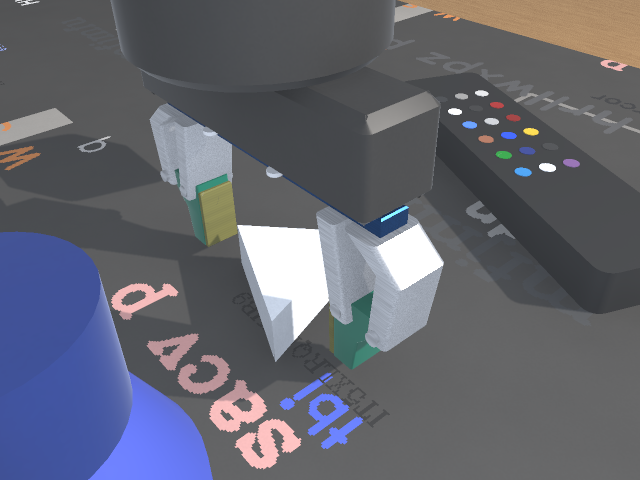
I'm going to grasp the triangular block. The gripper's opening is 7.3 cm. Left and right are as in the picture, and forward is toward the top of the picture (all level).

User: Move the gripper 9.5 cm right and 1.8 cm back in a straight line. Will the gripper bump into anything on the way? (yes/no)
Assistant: yes
